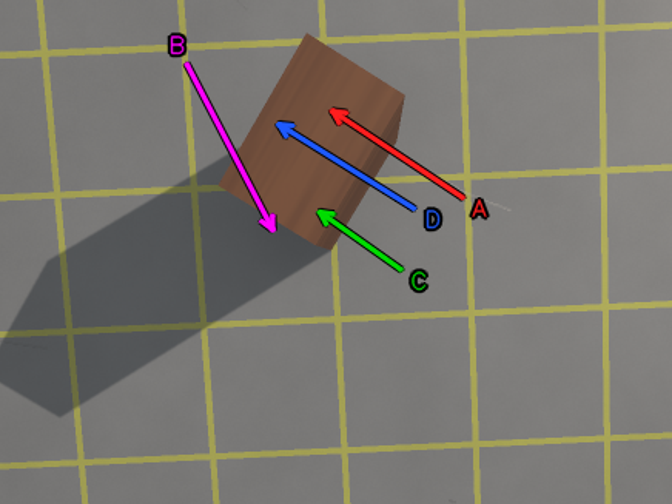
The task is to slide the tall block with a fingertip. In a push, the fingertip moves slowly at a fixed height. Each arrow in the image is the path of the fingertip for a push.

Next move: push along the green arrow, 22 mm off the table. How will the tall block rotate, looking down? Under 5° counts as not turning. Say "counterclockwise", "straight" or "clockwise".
clockwise
